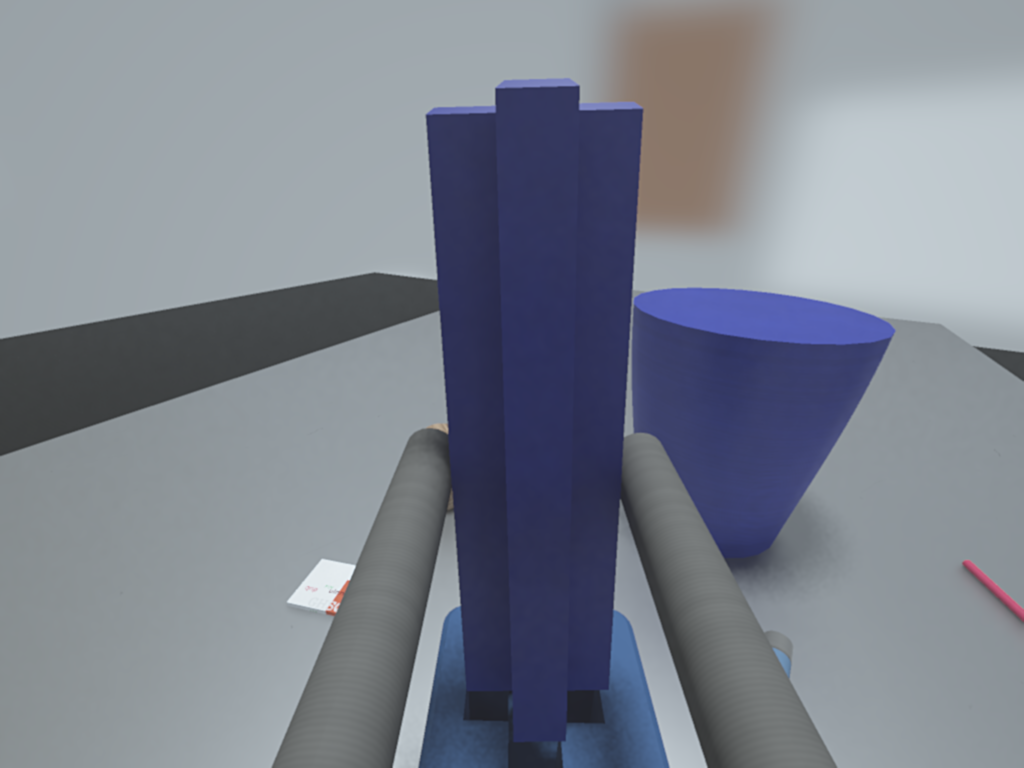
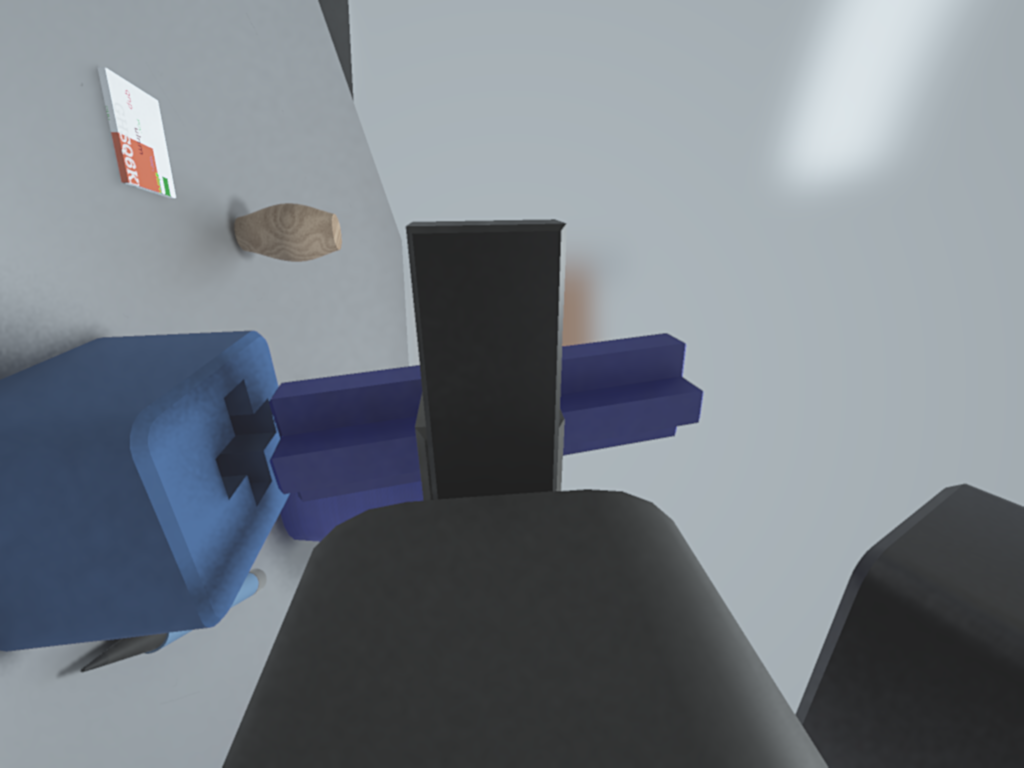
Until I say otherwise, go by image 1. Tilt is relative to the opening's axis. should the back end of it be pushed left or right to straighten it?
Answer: right
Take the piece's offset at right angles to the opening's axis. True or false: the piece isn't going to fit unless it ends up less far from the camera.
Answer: False
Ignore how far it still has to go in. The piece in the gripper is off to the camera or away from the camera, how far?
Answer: To the camera, 1.0 mm.
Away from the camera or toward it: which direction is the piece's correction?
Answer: Away from the camera.
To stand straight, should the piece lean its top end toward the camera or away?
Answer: toward
